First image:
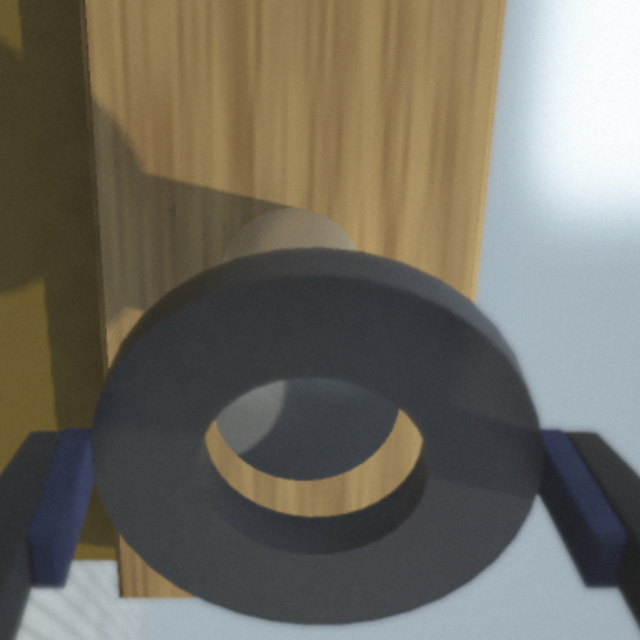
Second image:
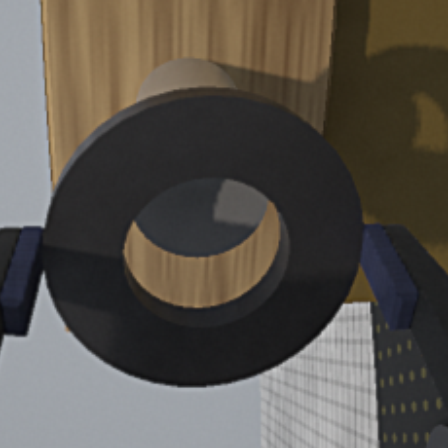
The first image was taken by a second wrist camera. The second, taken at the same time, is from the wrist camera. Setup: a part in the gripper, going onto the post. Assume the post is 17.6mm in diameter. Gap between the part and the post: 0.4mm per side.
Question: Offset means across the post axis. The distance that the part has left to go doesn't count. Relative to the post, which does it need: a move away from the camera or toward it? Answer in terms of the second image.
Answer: toward
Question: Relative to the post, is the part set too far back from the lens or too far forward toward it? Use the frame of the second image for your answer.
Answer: Too far back from the lens, 1.1 mm.
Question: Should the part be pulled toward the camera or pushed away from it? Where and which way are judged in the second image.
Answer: pulled
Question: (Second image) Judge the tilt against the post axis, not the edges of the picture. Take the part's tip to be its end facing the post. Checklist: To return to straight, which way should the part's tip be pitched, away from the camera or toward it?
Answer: The tip should be pitched 7° toward the camera.
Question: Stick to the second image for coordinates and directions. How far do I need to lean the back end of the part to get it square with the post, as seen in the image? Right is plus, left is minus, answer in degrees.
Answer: -5°
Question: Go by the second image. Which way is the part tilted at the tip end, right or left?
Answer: Left
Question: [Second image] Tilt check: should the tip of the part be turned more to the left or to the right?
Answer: right
